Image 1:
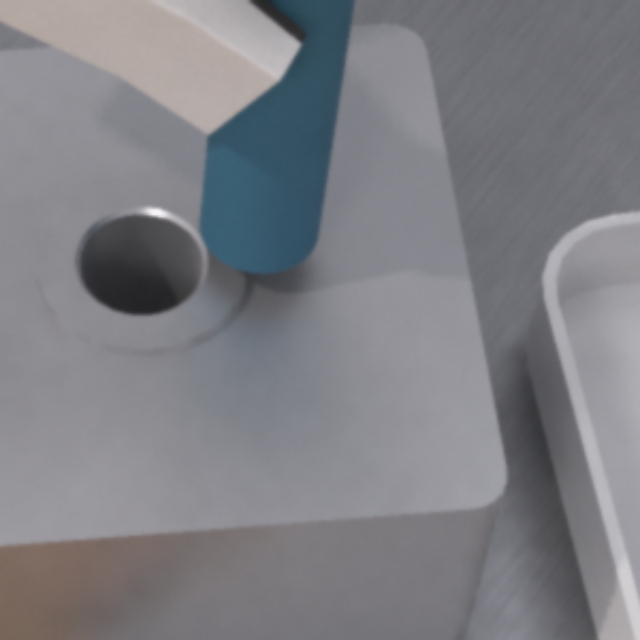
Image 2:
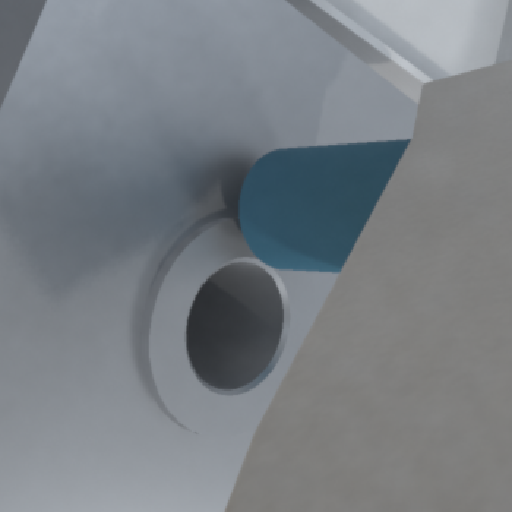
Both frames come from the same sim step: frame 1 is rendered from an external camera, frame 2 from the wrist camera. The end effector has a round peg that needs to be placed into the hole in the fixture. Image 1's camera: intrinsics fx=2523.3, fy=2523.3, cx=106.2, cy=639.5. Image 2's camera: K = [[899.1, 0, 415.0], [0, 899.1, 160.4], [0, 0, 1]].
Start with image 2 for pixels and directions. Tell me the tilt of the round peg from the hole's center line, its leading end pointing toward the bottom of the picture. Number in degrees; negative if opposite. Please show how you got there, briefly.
Leading end at [287, 208]
10 mm back along its center line: [327, 208]
If it were straight, that would be at [329, 211]
The difference has a component of 3.0 px toward the top of the picture
At about 6.02 px/mm, that's 3.0 / 6.02 = 0.5 mm
Its rear end leans asin(0.5 / 10) = 3° that way, so its leading end points toward the bottom of the picture
Answer: 3
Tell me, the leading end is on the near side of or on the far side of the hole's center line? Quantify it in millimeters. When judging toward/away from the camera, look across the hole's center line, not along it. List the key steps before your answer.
Image 2: leading end at [287, 208], hole at [240, 326]
Image 1: leading end at [259, 227], hole at [141, 261]
Let g be the gap along the axis, d the offset away from image 2's camera, and s the offset downward in image 2
s ≈ -20.8 mm
In image 2 it looks 3.3 mm out along the axis: 0.68 g + 0.73 d + 0.07 s = 3.3
In image 1 it looks 6.2 mm out along the axis: 0.59 g - 0.76 d - 0.25 s = 6.2
Solving: g = 4.6 mm, d = 2.2 mm
Answer: 2.2 mm to the far side
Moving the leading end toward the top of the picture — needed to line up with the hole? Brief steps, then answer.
Leading end at [287, 208], hole at [240, 326]
Gap along the axis ≈ 4.5 mm
Pushed straight in, it lands at [268, 207]
Its miss has a component of 121.0 px toward the top of the picture
Scale that way ≈ 5.82 px/mm
Offset = 121.0 / 5.82 = 20.8 mm
Answer: no
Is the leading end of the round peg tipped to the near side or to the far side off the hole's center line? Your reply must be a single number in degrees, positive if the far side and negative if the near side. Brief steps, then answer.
If it were straight, the round peg would be seen about 44° from end-on
It's seen about 42° from end-on
Its rear end leans 44 - 42 = 2° to the near side, so its leading end points to the far side
Answer: 2
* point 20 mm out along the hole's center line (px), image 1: [142, 189]
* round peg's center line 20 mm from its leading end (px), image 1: [269, 148]
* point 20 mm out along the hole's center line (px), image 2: [326, 342]
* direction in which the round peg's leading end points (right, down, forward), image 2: [-0.77, 0.04, 0.64]
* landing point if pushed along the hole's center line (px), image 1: [258, 242]
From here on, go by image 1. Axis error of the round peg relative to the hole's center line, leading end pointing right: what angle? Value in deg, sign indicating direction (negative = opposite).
-2
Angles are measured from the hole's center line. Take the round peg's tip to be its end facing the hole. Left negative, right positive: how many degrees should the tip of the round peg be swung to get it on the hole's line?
2°
